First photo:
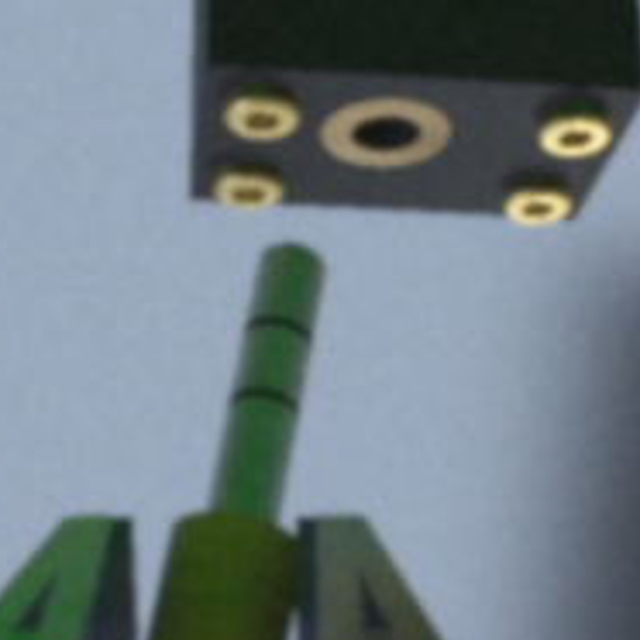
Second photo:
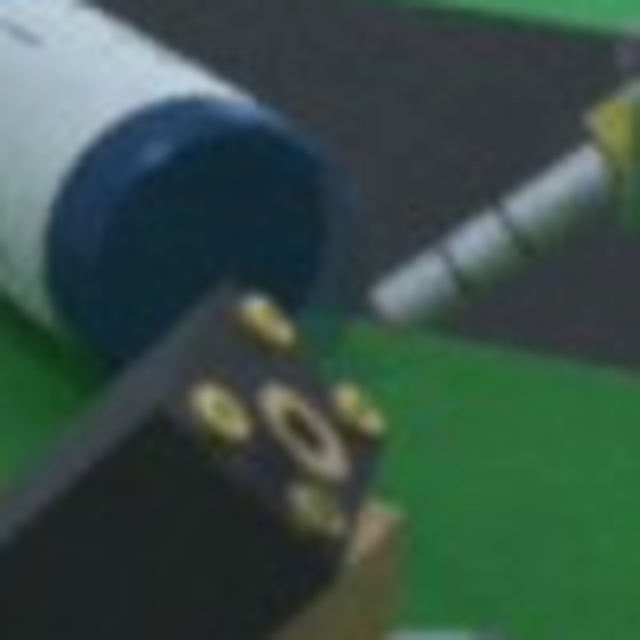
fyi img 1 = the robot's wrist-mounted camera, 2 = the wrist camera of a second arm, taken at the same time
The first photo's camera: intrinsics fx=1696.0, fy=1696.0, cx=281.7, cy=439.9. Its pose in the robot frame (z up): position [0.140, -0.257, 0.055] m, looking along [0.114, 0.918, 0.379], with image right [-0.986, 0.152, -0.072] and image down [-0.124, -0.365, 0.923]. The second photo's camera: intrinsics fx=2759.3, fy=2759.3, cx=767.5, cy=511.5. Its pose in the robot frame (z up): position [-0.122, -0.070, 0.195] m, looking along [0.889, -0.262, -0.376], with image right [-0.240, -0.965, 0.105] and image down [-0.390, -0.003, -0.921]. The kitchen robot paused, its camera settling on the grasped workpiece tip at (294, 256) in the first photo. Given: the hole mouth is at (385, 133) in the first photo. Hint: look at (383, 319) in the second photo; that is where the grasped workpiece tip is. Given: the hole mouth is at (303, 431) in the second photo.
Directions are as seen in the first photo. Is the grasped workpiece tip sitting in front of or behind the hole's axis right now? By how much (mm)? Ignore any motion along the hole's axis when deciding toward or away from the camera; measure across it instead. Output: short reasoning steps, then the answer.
The first photo: tip at (294, 256), hole at (385, 133)
The second photo: tip at (383, 319), hole at (303, 431)
Let g be the gap along the axis, d the offset away from the first photo's camera, and s the offset to the right in the first photo
s ≈ -8.7 mm
In the first photo it looks 10.8 mm out along the axis: 0.86 g + 0.51 d + 0.02 s = 10.8
In the second photo it looks -3.4 mm across the axis (down is positive): -0.95 d + 0.31 s = -3.4
Solving: g = 12.3 mm, d = 0.7 mm
Answer: 0.7 mm behind
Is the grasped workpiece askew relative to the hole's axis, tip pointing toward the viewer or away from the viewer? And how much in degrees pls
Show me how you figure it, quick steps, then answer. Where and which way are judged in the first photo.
If it were straight, the grasped workpiece would be seen about 64° from end-on
It's seen about 54° from end-on
Its rear end leans 64 - 54 = 10° toward the viewer, so its tip points away from the viewer
Answer: 10° away
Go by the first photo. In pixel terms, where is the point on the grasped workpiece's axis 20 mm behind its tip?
(257, 441)
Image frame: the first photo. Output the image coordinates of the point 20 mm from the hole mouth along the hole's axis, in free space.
(391, 328)
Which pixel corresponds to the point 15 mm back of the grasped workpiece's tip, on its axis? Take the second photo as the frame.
(499, 241)
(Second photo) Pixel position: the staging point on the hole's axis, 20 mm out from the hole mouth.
(440, 312)
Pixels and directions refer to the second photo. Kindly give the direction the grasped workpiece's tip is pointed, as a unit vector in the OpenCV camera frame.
[-0.83, 0.56, 0.02]
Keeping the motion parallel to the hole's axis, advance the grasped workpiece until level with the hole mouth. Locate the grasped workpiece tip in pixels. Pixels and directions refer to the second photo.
(302, 390)
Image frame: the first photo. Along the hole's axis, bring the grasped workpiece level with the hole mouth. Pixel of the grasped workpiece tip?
(293, 139)
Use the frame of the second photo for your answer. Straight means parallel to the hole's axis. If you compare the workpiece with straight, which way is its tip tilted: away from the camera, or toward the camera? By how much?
Toward the camera, 12 degrees
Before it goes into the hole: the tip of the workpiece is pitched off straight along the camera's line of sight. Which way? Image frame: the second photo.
Toward the lens
